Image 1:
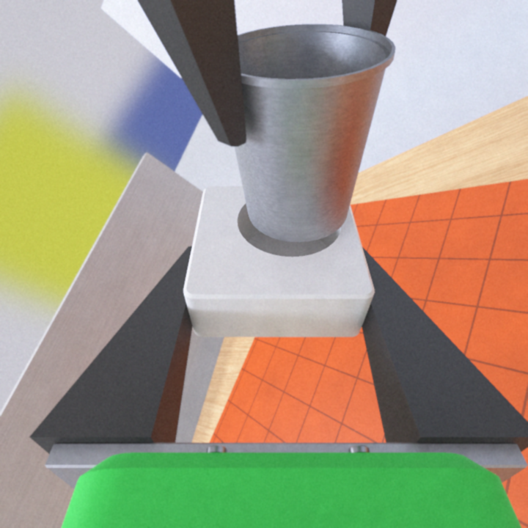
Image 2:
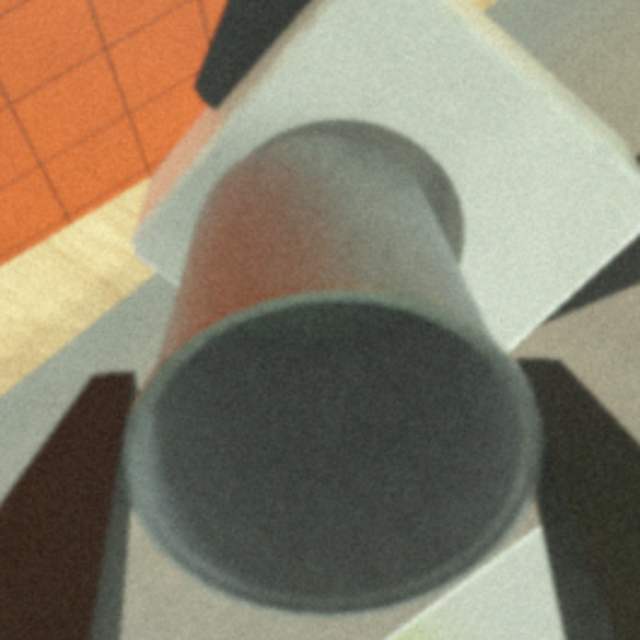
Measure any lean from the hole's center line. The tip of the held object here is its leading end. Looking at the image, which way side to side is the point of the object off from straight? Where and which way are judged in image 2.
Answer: Left
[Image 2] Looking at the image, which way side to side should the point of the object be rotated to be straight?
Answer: Right
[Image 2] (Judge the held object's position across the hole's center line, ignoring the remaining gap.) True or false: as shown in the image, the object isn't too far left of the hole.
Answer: False
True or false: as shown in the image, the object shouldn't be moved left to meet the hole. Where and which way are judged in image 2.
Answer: True
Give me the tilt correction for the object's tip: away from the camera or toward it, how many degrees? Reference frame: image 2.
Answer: Away from the camera, 2.0°
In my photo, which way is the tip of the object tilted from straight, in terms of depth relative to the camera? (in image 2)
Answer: Toward the camera
